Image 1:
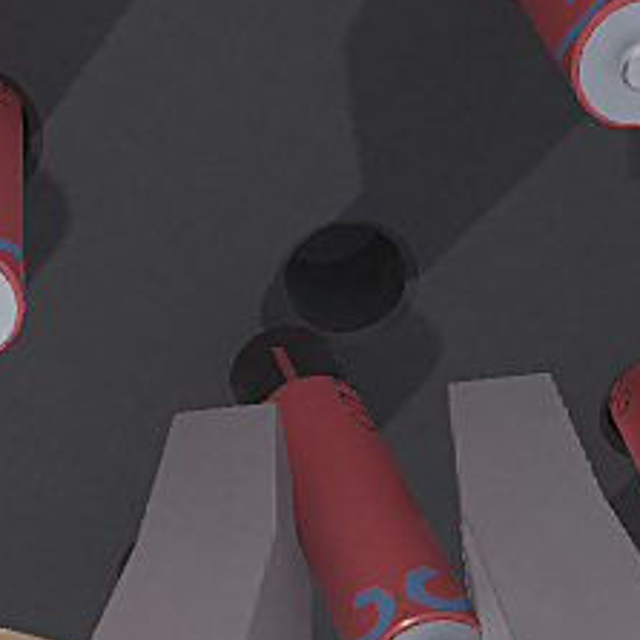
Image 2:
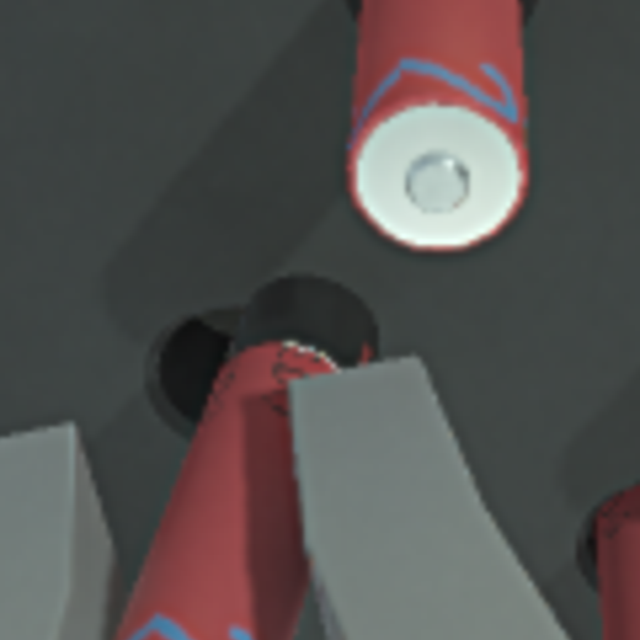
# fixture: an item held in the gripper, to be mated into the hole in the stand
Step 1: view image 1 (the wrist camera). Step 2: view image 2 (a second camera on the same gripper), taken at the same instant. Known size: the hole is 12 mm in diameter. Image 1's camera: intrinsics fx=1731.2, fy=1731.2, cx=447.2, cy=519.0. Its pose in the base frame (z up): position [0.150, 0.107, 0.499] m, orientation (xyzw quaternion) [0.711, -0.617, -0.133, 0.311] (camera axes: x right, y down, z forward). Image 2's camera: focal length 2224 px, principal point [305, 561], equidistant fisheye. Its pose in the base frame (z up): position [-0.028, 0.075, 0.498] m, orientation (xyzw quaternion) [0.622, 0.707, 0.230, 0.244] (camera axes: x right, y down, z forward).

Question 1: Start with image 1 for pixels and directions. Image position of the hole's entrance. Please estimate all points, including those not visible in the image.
[346, 284]

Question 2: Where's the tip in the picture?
[282, 370]

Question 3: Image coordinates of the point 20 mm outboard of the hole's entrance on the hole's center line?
[381, 400]

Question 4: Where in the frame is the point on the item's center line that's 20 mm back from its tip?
[341, 490]

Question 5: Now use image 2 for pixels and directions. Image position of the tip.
[311, 331]

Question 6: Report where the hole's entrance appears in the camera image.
[233, 380]

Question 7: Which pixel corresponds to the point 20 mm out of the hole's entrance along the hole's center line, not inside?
[209, 540]

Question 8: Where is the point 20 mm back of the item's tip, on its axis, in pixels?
[254, 495]

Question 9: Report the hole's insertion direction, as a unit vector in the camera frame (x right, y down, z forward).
[0.06, -0.63, 0.77]

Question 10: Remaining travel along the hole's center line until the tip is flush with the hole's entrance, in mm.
3.7 mm

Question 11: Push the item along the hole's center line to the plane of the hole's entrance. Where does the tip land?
[314, 304]

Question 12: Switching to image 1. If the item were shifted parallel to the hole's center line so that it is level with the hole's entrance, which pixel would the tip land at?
[278, 350]

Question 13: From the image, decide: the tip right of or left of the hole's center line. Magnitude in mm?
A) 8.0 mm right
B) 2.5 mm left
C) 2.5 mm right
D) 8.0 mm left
D

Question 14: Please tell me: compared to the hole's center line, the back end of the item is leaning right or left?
Right

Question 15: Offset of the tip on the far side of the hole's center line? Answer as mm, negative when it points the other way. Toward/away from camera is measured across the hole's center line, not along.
+5.3

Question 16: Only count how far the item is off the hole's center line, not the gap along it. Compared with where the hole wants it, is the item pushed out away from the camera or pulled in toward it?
Pushed out

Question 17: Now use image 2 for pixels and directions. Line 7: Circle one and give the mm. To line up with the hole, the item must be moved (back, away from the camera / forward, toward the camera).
Back, away from the camera, 7.9 mm

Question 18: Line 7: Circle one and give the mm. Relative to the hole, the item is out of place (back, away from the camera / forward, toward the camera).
Forward, toward the camera, 7.9 mm
